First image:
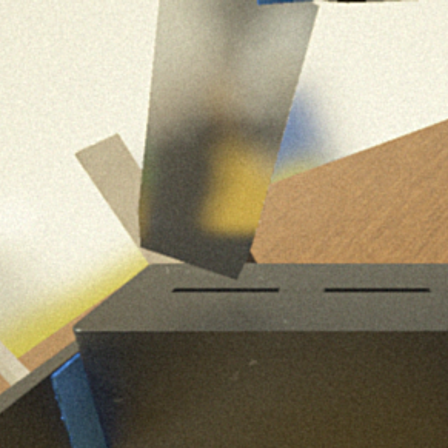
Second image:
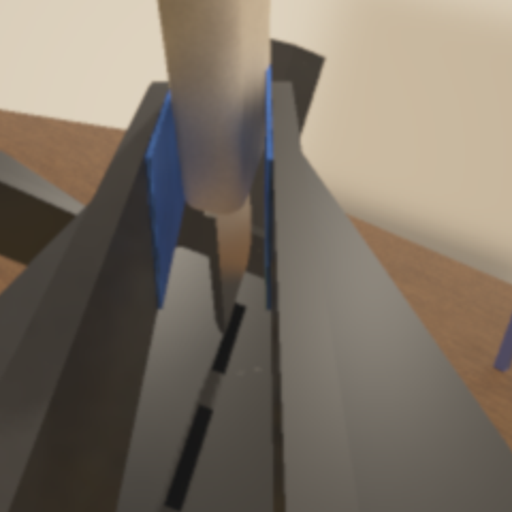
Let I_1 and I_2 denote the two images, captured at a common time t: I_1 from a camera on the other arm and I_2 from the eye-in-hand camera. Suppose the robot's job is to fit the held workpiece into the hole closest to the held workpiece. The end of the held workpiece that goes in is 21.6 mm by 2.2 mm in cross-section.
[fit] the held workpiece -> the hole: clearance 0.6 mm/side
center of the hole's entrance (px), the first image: (226, 290)
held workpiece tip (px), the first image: (190, 263)
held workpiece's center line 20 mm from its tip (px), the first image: (208, 167)
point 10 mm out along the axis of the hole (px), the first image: (220, 242)
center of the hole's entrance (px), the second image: (229, 336)
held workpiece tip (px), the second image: (234, 296)
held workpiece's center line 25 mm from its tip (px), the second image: (231, 239)
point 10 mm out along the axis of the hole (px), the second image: (242, 306)
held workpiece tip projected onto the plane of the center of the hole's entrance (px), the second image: (226, 314)
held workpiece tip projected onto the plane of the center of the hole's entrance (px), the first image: (194, 293)
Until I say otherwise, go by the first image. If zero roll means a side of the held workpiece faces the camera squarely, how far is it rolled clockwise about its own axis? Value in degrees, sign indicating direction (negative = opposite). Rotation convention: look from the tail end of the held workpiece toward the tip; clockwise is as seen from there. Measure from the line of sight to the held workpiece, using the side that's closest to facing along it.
9
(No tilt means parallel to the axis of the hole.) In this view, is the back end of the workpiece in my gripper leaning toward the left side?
No
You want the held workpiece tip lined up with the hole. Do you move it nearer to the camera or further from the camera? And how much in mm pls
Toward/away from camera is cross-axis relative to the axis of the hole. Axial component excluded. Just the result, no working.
further, 0.7 mm
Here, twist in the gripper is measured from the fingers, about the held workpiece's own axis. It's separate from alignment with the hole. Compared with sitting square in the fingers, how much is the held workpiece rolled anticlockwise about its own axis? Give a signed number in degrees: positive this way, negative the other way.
-14
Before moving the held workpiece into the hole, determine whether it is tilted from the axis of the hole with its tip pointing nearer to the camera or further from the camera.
further
